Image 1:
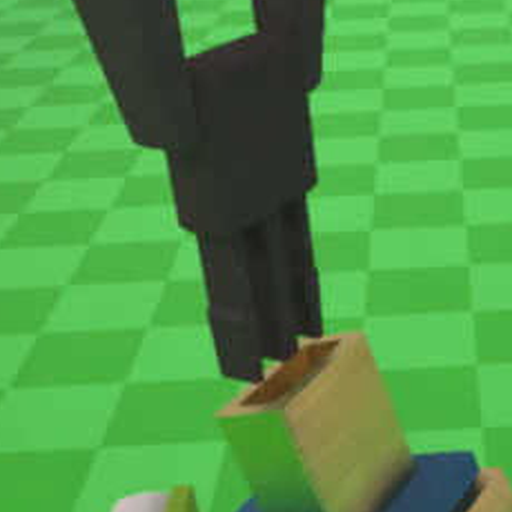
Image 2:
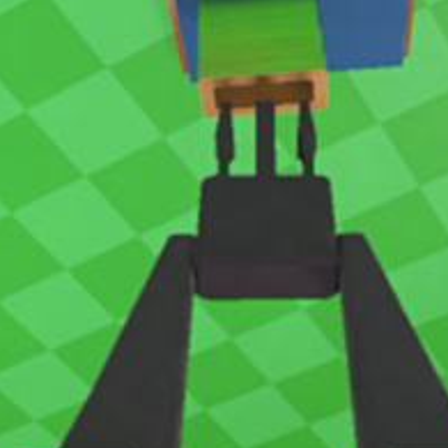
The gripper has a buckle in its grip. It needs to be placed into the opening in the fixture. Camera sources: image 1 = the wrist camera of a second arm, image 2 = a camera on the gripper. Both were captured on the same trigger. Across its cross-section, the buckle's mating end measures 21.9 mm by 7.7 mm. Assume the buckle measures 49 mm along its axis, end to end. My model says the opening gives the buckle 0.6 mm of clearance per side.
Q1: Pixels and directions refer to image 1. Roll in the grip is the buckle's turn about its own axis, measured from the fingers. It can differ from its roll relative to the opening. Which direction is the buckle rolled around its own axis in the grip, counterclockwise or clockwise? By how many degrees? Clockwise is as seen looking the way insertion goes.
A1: 0°

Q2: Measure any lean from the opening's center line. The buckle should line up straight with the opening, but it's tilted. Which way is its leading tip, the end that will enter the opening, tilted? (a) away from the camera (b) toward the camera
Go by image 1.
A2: a

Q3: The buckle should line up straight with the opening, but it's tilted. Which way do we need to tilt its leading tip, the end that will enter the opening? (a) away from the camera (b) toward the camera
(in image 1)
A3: b

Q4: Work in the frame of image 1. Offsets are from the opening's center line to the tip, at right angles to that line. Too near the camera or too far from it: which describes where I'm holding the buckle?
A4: Too far from it.

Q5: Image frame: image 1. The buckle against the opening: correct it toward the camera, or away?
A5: toward the camera

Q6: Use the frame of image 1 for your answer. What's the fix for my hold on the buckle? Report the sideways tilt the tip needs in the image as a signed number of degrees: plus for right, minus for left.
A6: 14°

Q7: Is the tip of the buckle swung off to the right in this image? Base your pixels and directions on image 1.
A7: No.

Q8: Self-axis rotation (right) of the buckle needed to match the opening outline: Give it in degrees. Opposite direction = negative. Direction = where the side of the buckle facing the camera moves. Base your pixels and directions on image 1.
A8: 3

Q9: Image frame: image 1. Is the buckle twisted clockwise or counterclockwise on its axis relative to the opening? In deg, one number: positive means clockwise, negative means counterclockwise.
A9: 3

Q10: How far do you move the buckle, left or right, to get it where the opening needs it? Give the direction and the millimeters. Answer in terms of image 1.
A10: 2 mm right
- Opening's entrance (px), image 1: [291, 372]
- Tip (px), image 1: [273, 354]
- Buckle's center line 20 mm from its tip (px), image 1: [257, 243]
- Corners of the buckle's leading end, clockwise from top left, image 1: [220, 376], [288, 327], [324, 334], [257, 385]
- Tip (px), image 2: [265, 113]
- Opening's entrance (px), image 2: [264, 95]
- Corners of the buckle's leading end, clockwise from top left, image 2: [221, 100], [309, 99], [308, 126], [222, 127]
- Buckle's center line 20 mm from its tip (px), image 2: [265, 172]
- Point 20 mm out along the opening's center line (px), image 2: [268, 170]
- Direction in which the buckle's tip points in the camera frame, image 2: [0.00, -0.52, 0.86]
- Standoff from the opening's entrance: 4 mm
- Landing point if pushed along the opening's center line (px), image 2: [264, 101]
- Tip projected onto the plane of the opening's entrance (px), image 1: [281, 373]

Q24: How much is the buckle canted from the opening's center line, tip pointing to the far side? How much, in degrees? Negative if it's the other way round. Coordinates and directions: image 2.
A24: 17

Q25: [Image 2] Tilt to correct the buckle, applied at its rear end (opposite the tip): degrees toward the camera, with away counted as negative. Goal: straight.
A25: -17°
